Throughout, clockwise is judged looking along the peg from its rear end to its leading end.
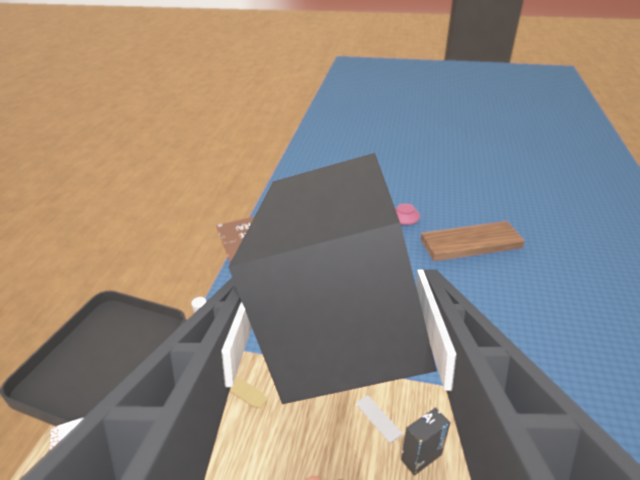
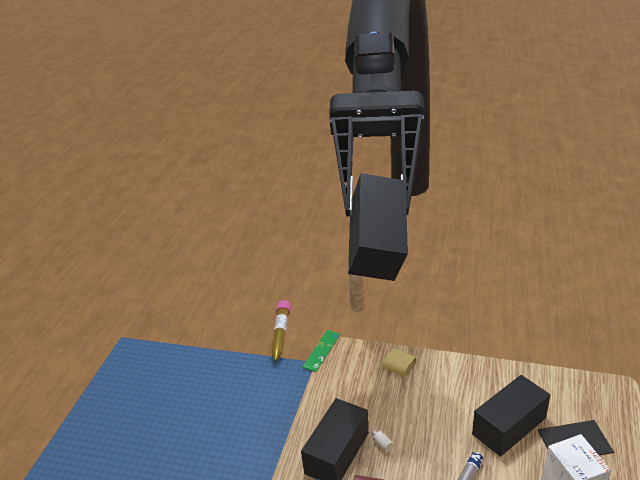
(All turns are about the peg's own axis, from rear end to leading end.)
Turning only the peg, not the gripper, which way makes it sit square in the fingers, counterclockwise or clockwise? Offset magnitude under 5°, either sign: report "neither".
Clockwise
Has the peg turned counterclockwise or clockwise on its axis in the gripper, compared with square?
Counterclockwise
